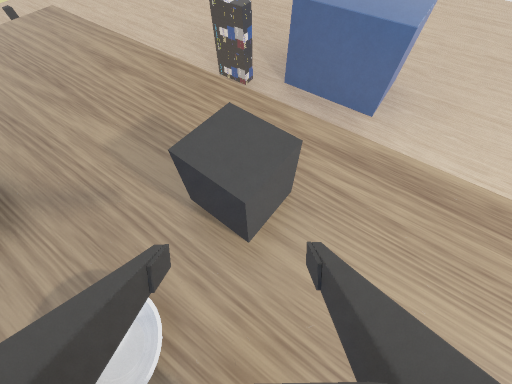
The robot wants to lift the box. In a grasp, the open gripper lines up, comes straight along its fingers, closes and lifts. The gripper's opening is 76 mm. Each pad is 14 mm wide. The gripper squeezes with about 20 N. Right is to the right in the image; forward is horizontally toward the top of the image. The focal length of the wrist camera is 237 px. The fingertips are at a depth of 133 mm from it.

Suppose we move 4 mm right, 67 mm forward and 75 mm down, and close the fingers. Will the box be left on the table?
Yes

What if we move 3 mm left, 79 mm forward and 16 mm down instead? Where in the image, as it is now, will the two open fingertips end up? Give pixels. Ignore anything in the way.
(192, 162) and (288, 161)

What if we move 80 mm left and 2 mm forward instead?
(30, 252) and (165, 250)

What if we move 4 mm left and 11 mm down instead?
(168, 260) and (295, 258)

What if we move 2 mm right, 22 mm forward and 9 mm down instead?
(184, 225) and (302, 224)
